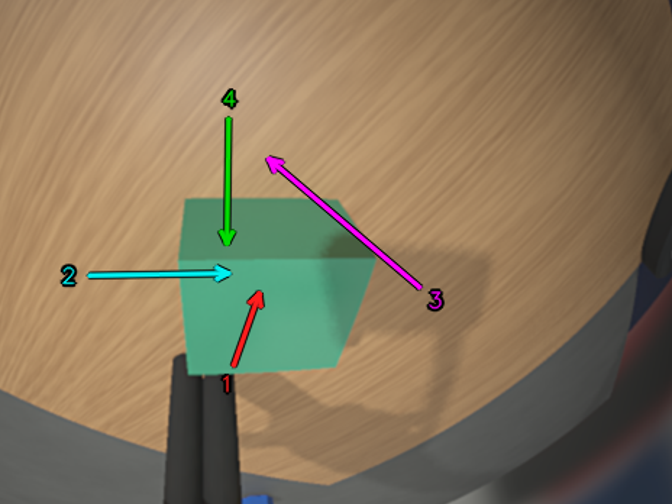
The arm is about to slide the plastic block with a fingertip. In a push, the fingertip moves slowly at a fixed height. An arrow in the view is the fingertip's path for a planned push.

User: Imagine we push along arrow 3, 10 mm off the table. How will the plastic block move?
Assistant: It slides, and turns counterclockwise by about 45° (seen from above).
